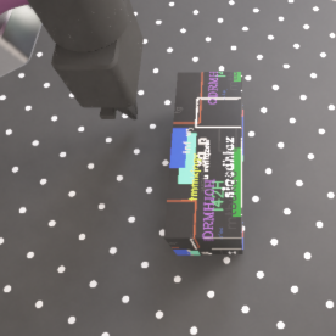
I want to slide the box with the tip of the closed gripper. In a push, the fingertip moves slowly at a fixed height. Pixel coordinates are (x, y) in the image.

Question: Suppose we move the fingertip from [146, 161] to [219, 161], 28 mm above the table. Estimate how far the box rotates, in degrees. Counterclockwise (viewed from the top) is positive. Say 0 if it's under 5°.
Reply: 0
